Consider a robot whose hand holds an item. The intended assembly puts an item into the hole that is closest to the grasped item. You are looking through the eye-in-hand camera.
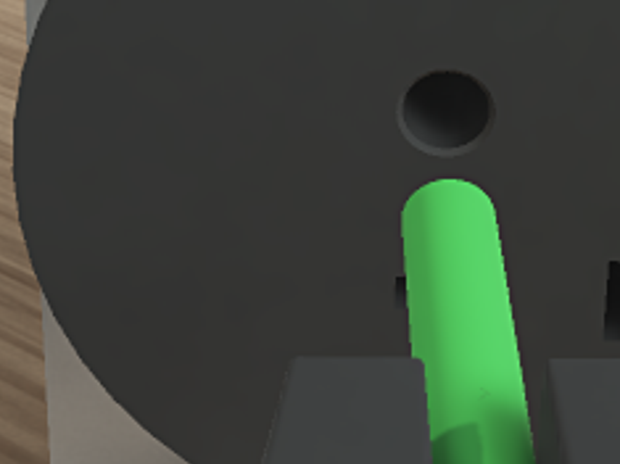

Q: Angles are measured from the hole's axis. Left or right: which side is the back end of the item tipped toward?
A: Right
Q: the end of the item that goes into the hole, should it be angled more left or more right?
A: right
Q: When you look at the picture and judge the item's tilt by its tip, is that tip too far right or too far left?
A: The tip is too far left.
